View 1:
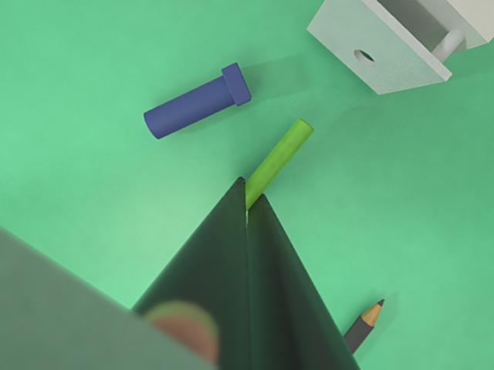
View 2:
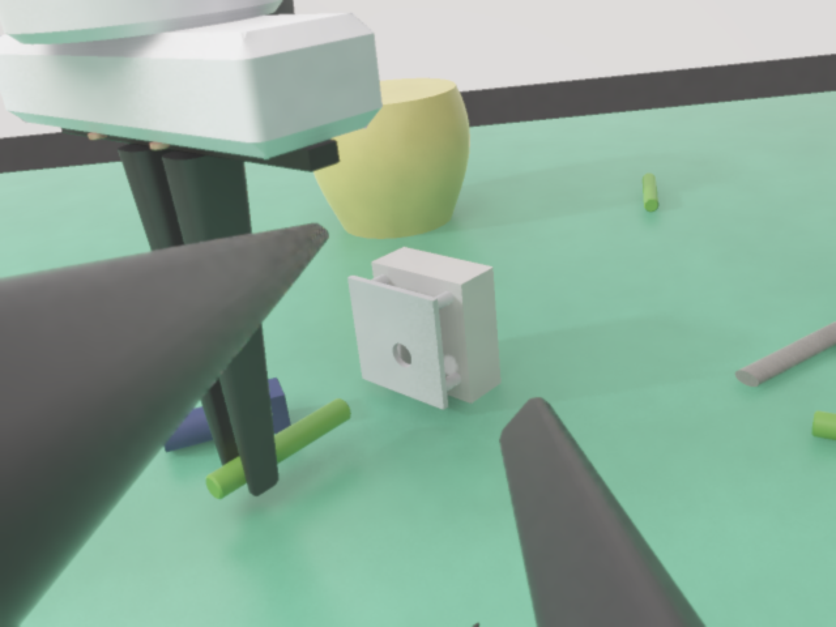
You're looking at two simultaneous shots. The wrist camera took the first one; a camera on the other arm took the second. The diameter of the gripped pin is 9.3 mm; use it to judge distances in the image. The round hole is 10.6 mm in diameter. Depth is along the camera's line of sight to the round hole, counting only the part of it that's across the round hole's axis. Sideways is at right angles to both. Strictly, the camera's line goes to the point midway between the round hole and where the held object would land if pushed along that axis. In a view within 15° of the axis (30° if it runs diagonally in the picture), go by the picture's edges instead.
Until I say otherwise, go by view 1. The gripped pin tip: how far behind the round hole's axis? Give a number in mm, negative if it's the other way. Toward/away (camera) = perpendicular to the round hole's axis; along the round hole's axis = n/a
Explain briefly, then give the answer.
View 1: tip at [307, 123], round hole at [364, 58]
View 2: tip at [343, 408], round hole at [402, 355]
Let g be the gap along the axis, d the offset away from view 1's camera, and s the offset to the right in view 1
s ≈ -1.2 mm
In view 1 it looks 33.8 mm out along the axis: 0.93 g + 0.37 d = 33.8
In view 2 it looks 6.2 mm across the axis (down is positive): 0.9 d + 0.43 s = 6.2
Solving: g = 33.4 mm, d = 7.5 mm
Answer: 7.5
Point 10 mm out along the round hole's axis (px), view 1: [347, 79]
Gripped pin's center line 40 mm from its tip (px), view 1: [252, 190]
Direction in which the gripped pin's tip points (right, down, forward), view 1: [0.62, -0.76, -0.18]
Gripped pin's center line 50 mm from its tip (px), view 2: [236, 473]
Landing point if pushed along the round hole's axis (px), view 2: [404, 371]
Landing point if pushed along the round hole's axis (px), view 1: [357, 62]
